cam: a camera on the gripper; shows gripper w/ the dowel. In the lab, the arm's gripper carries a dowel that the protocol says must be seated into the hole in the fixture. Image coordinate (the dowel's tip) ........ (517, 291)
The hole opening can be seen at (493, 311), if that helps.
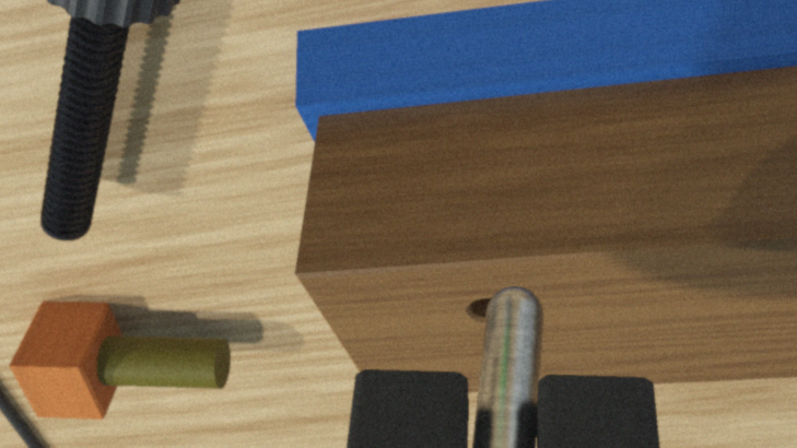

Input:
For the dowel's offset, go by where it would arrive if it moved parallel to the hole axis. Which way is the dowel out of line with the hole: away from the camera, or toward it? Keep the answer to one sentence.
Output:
It is out of line toward the camera.

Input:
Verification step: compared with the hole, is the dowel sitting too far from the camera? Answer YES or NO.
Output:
NO

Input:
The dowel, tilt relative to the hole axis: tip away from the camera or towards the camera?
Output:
Away

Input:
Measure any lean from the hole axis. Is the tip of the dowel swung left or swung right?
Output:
It's swung right.

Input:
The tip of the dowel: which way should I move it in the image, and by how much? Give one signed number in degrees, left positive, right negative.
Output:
4°

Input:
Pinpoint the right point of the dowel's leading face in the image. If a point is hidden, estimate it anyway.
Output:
(530, 292)

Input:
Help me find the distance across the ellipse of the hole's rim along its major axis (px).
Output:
47 px

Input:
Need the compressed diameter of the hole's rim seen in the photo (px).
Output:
22 px

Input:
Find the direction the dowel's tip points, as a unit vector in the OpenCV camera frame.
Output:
[0.12, -0.75, 0.65]

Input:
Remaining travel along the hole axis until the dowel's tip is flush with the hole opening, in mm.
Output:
11.3 mm
